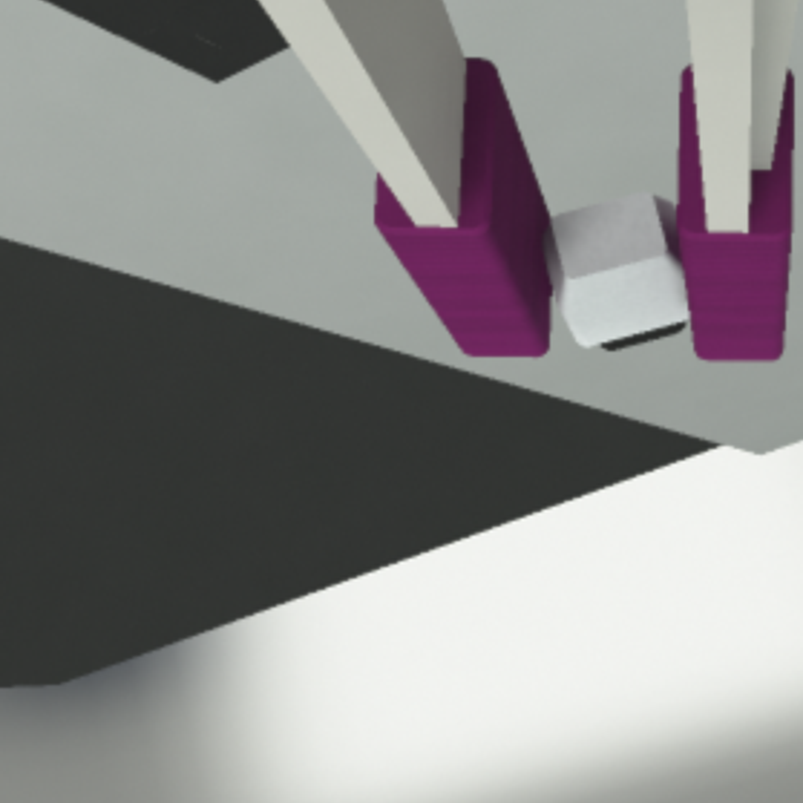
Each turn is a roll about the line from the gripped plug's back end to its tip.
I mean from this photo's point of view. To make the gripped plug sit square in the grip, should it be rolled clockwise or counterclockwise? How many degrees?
Clockwise, 16°

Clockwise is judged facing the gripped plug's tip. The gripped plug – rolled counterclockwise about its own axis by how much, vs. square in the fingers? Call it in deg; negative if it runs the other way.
-16

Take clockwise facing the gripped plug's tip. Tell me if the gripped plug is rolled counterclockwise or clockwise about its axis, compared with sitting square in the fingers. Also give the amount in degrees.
Clockwise, 16°

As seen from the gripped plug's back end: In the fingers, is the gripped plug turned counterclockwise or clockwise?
Counterclockwise
